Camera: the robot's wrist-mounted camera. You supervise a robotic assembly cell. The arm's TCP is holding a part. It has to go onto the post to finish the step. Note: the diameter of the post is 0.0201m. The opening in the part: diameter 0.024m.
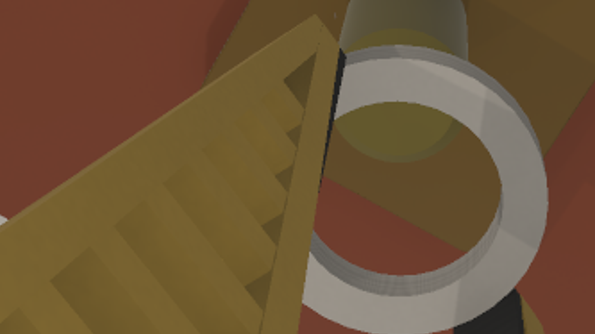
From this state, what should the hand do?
It's lined up and straight, so guide it straight on.
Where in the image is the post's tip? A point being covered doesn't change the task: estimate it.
[398, 101]
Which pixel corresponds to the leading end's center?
[399, 182]
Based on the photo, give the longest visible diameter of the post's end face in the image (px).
116
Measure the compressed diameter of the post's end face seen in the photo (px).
108
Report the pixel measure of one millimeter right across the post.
7.2
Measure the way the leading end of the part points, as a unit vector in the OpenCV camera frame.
[0.03, -0.23, 0.97]
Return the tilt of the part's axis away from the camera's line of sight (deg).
24
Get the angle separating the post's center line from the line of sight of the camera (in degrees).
22
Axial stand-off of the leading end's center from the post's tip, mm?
28.1 mm
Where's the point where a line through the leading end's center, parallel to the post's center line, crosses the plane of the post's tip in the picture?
[406, 95]
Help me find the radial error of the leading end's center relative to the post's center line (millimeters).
1.5
